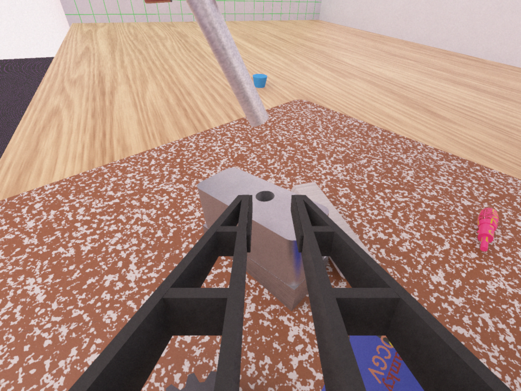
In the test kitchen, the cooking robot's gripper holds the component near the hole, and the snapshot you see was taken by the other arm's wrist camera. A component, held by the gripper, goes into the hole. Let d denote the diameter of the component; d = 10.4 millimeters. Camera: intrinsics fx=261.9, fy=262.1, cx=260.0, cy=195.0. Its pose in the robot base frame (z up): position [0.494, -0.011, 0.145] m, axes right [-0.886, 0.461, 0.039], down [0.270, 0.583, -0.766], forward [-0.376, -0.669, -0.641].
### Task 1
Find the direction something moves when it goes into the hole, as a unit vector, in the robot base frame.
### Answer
[-0.05, 0.14, -0.99]

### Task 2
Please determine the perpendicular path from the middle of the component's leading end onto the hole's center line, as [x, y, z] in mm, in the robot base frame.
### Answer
[4.0, 8.5, 1.0]

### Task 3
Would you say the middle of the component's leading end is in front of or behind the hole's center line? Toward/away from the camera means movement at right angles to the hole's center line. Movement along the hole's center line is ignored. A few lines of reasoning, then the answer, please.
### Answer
Leading end at [259, 120], hole at [265, 196]
Gap along the axis ≈ 40.6 mm
Pushed straight in, it lands at [264, 187]
Its miss has a component of 8.8 px away from the viewer
Scale that way ≈ 0.93 px/mm
Offset = 8.8 / 0.93 = 9.5 mm
=> behind

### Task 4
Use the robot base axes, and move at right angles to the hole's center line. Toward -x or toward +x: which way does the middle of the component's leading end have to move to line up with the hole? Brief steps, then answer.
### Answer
Move to the right ≈ 0.1 mm, along [-0.90, 0.43, 0.10]
Move away from the viewer ≈ -9.5 mm, along [-0.44, -0.89, -0.10]
x: 0.1 × -0.9 + -9.5 × -0.44 = 4.1 mm
=> +x

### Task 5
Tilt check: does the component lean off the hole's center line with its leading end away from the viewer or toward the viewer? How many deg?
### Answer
5 deg away

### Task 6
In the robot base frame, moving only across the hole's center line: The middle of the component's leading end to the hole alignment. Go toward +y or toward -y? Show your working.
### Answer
Move to the right ≈ 0.1 mm, along [-0.90, 0.43, 0.10]
Move away from the viewer ≈ -9.5 mm, along [-0.44, -0.89, -0.10]
y: 0.1 × 0.43 + -9.5 × -0.89 = 8.5 mm
=> +y

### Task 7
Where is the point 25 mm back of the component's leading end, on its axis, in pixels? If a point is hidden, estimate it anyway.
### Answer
[236, 74]

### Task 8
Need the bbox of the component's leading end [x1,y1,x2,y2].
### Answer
[250, 115, 268, 126]

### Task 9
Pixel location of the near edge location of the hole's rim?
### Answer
[265, 201]

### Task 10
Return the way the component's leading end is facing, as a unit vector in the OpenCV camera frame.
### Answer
[0.42, 0.69, 0.59]

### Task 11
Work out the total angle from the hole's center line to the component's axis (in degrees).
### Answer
22
